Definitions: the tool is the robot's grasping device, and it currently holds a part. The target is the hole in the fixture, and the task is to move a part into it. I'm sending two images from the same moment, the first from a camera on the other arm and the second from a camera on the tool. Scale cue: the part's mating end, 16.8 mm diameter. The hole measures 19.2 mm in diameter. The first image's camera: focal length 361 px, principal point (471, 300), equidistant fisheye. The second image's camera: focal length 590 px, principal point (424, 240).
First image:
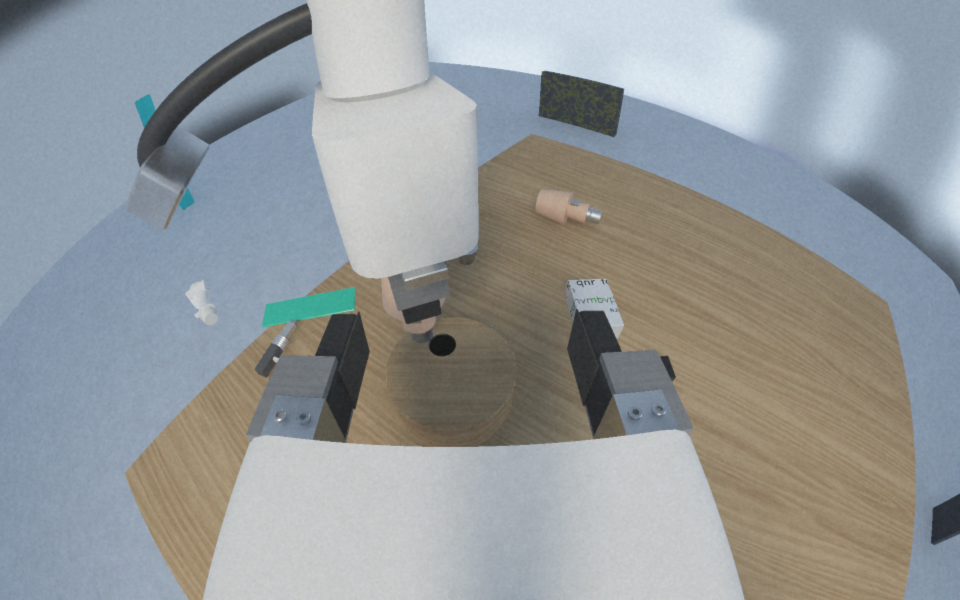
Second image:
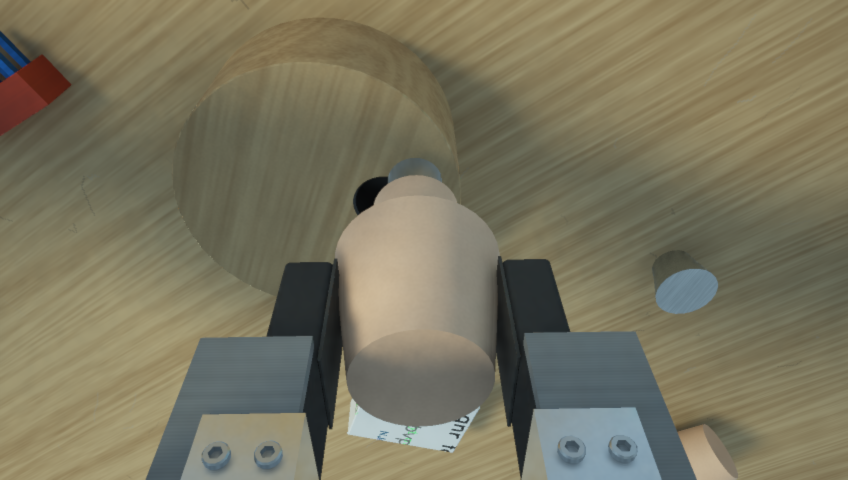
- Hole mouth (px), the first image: (442, 344)
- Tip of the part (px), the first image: (422, 334)
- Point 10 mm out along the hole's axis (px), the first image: (441, 336)
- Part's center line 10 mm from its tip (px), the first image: (420, 326)
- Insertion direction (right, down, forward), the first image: [0.02, 0.67, 0.75]
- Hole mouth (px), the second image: (384, 203)
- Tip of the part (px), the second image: (414, 180)
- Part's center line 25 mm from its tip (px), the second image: (416, 227)
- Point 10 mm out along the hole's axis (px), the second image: (383, 220)
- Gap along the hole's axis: 5.8 mm
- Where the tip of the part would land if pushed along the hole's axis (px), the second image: (414, 170)
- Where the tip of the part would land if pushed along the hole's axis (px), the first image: (423, 339)
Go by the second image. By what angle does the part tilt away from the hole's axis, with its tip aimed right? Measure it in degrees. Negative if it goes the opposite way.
-1
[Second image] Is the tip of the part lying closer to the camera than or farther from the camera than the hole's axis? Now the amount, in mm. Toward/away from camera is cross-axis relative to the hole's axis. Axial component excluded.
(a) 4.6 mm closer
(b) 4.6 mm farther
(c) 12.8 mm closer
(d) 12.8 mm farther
c
